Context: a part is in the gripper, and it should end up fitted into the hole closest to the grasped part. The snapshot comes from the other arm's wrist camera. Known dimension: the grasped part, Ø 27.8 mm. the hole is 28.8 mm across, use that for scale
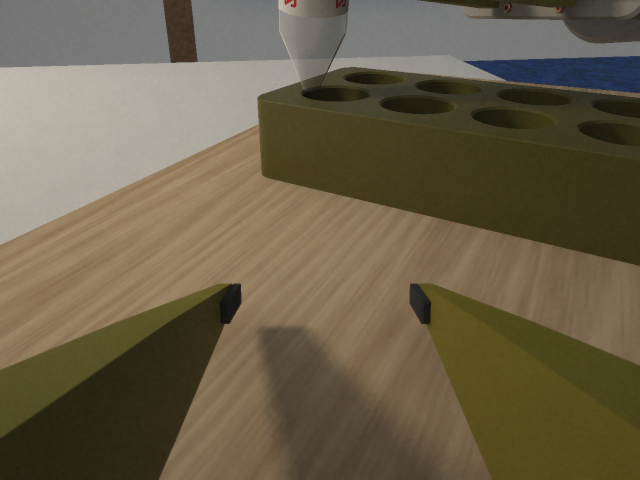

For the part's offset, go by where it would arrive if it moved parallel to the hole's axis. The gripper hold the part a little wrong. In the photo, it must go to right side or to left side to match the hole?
Right side
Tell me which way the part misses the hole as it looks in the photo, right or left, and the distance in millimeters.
Left, 11.0 millimeters
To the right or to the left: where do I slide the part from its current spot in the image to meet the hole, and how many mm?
To the right, 11.0 mm
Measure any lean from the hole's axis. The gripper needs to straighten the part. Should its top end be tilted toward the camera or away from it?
away
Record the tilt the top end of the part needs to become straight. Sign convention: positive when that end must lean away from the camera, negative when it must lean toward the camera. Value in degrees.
10°
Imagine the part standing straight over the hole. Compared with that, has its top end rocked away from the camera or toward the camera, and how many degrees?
Toward the camera, 10 degrees.
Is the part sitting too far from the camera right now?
Yes
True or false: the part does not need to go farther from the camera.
True
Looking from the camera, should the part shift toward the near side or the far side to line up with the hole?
Near side
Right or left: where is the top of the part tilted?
right
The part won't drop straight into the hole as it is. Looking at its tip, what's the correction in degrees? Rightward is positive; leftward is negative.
+3°
